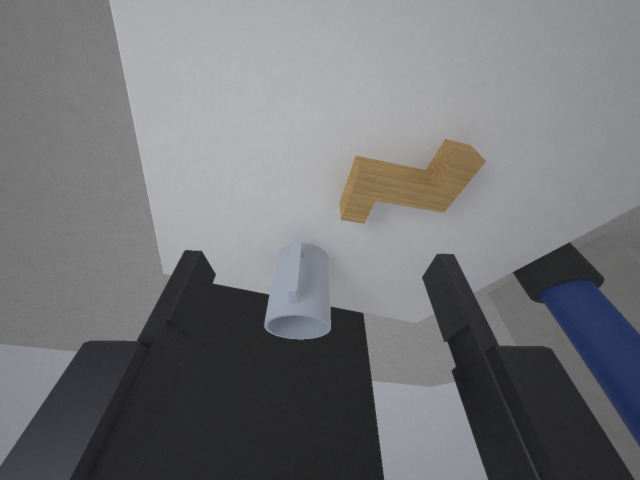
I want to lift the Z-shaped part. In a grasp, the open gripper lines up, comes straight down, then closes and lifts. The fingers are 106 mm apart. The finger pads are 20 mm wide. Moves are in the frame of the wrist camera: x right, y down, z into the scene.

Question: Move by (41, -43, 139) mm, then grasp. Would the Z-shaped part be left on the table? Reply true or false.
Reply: false

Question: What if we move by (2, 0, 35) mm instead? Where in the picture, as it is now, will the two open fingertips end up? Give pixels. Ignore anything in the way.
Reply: (238, 257) and (404, 259)

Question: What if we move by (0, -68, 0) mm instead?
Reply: (209, 122) and (428, 126)

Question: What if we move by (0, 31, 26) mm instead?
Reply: (231, 310) and (407, 312)

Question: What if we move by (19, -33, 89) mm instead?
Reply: (280, 215) and (400, 217)
